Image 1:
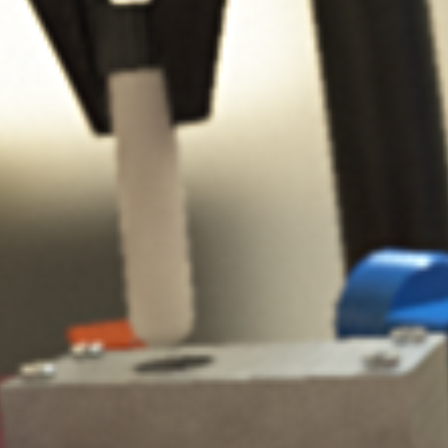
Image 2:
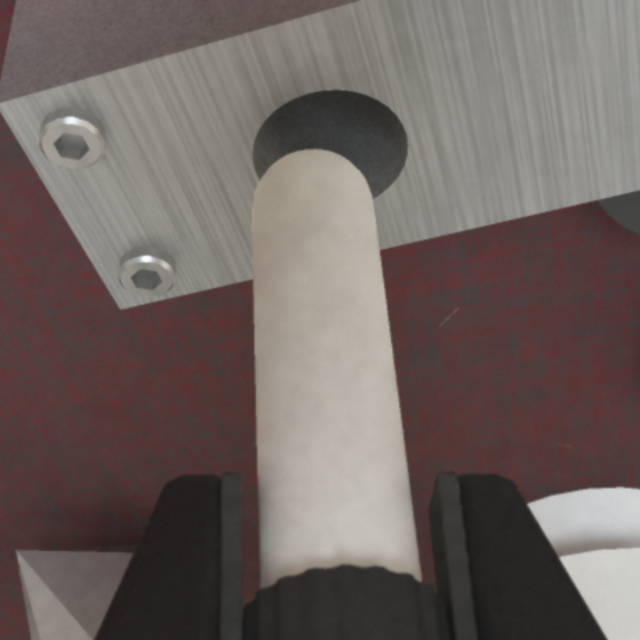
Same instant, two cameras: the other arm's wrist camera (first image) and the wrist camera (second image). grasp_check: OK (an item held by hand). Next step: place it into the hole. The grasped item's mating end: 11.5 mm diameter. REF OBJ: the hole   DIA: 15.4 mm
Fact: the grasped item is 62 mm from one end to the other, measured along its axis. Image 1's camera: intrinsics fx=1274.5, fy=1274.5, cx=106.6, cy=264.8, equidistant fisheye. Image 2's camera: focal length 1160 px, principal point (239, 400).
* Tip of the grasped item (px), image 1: (163, 347)
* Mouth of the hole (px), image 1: (174, 364)
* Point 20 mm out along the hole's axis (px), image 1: (160, 253)
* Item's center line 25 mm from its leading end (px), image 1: (152, 209)
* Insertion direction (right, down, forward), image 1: [0.12, 0.99, 0.09]
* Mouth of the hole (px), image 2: (330, 153)
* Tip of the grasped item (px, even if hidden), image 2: (309, 173)
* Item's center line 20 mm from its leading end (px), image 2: (320, 319)
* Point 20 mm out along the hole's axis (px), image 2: (341, 303)
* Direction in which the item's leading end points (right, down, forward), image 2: [-0.01, -0.76, 0.65]
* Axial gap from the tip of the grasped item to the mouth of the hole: 3.0 mm
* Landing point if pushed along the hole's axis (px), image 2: (308, 153)
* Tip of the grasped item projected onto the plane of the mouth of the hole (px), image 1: (165, 363)

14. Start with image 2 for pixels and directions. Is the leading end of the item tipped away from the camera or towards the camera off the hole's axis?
Away

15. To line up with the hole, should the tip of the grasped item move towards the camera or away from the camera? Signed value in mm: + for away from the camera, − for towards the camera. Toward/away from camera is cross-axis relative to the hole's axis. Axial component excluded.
0.3

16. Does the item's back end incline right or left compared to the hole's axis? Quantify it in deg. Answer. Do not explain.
1° right

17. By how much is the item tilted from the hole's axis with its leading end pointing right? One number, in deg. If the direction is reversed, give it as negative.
-1

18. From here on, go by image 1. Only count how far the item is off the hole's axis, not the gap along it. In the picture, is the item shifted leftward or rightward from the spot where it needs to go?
It's shifted leftward.

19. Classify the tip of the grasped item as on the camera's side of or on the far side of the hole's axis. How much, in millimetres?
1.5 mm to the far side
